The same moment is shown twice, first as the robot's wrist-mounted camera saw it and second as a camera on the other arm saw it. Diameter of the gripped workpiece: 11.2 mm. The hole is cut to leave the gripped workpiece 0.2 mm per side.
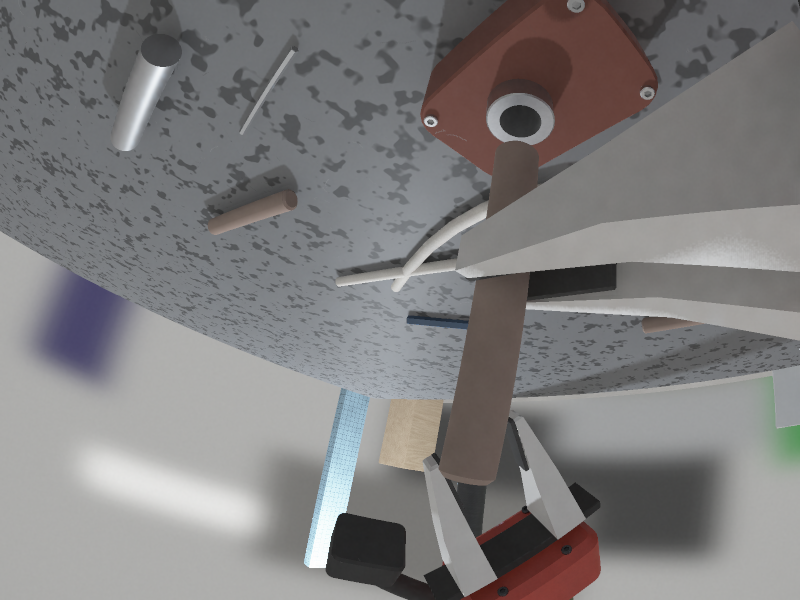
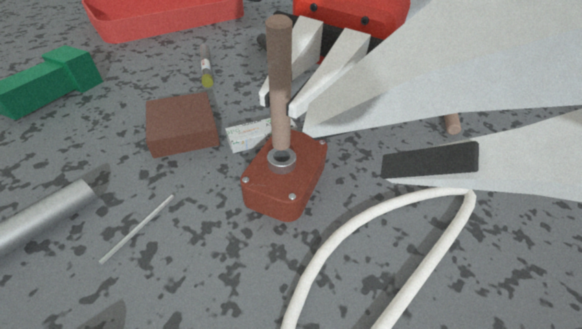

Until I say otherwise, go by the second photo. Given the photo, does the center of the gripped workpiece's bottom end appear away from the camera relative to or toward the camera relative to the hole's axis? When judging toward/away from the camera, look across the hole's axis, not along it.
toward

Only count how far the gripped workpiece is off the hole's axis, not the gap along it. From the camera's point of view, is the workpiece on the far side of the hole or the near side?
The near side

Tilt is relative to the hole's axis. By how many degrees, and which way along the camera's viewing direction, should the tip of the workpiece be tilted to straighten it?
7° toward the camera

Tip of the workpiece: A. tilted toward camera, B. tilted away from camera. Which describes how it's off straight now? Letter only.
B

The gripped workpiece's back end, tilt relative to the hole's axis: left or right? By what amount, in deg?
1° left

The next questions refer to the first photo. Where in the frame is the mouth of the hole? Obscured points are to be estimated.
(520, 121)

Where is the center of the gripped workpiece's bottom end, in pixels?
(517, 152)

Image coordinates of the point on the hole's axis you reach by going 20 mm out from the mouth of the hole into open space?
(521, 173)

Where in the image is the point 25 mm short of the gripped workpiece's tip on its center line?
(508, 236)

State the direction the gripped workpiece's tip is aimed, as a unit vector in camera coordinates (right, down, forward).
[0.22, -0.93, 0.30]

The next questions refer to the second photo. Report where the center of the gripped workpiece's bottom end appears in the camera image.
(281, 144)

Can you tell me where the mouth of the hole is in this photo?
(281, 155)

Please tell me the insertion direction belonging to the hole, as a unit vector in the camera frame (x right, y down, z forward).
[-0.03, 0.70, 0.71]

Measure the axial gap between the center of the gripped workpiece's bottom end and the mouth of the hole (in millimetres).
11.2

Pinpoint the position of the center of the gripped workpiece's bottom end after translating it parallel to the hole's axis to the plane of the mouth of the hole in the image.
(281, 157)

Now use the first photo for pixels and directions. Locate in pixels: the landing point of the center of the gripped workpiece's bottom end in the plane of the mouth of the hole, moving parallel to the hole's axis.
(517, 125)

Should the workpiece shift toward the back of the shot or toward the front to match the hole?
Toward the front

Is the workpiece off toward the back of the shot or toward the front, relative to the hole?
Toward the back
